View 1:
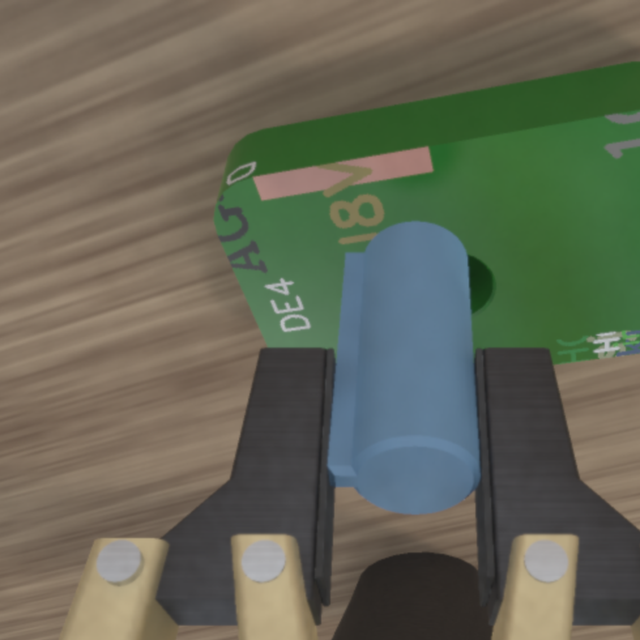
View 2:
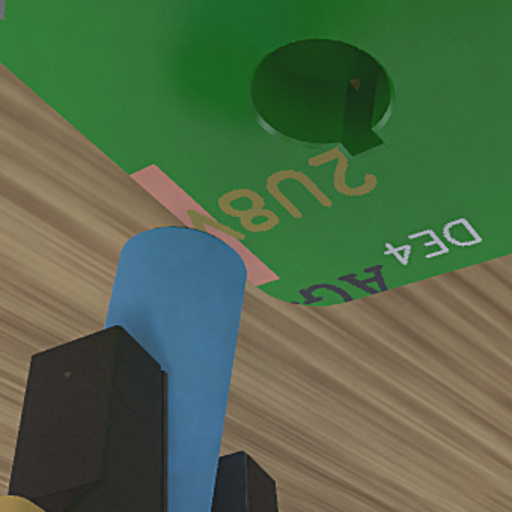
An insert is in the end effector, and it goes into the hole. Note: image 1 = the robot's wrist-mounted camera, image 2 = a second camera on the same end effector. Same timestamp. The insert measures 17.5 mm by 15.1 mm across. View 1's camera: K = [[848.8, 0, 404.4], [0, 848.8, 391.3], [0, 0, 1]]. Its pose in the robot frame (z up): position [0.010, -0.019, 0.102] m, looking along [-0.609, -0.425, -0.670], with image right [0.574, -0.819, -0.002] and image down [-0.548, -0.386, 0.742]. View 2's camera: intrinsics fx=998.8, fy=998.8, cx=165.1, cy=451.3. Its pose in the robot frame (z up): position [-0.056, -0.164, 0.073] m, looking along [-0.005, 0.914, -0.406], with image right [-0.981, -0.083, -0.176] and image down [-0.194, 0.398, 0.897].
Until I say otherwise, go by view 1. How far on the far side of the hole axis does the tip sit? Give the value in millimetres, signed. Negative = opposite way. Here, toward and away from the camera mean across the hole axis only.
-18.1

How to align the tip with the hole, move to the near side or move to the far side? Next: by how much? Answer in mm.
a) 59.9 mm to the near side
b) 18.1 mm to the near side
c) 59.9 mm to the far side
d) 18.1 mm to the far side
d

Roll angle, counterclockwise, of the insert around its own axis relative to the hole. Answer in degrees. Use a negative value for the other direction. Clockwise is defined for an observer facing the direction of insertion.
-11
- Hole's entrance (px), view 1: (448, 289)
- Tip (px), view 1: (415, 260)
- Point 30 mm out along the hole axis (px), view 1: (455, 422)
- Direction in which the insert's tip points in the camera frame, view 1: [0.01, -0.75, 0.66]
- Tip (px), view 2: (184, 262)
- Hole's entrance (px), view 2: (319, 97)
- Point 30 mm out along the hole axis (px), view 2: (284, 328)
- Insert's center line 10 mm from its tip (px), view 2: (170, 334)
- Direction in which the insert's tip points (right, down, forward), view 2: [0.16, -0.90, 0.41]
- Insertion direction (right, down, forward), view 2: [0.18, -0.90, 0.41]
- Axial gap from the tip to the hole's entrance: 14.2 mm
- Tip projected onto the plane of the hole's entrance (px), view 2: (203, 168)
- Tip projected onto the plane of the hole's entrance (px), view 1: (414, 202)

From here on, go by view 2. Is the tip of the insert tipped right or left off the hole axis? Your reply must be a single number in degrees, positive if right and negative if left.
-1
